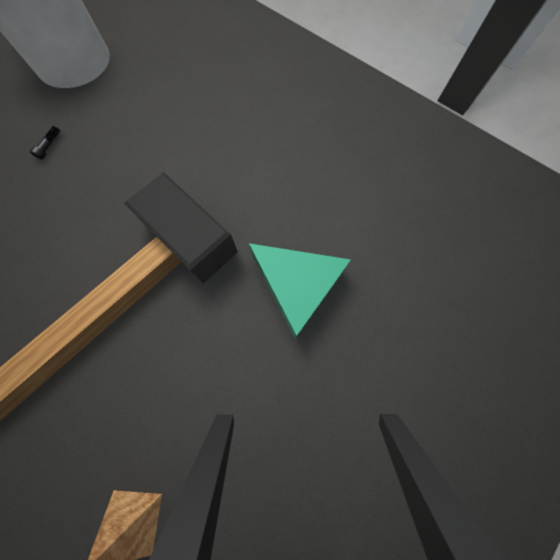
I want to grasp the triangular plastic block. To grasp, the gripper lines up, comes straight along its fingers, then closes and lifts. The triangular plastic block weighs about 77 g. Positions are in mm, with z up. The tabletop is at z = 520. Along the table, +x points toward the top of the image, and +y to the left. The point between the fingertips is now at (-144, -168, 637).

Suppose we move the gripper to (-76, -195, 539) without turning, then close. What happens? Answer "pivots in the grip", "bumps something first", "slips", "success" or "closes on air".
bumps something first
